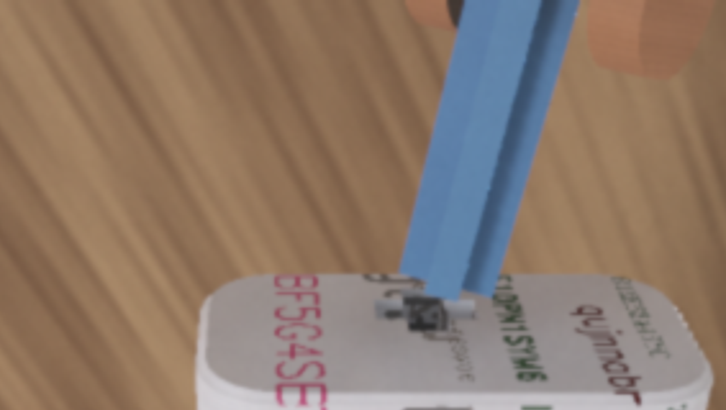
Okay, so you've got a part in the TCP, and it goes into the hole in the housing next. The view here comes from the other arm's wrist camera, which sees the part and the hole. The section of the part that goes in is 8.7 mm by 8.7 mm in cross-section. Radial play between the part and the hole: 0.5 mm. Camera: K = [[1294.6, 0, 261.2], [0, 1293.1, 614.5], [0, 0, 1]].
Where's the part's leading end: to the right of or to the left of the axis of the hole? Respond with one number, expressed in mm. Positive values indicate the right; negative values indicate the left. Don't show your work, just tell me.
1.8
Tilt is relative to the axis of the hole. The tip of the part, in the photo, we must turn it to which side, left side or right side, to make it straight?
right
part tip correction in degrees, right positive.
9
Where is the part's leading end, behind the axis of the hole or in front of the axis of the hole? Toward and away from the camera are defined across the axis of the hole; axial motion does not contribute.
in front
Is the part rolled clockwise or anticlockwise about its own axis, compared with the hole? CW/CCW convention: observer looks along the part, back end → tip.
clockwise
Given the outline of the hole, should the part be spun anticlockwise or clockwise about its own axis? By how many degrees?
15° anticlockwise
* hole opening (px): [425, 309]
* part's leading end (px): [447, 279]
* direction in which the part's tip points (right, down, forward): [-0.16, 0.77, 0.62]
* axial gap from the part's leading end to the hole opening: 4.8 mm
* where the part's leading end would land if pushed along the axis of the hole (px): [443, 328]
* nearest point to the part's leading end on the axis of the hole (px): [429, 260]
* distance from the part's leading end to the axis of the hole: 4.3 mm
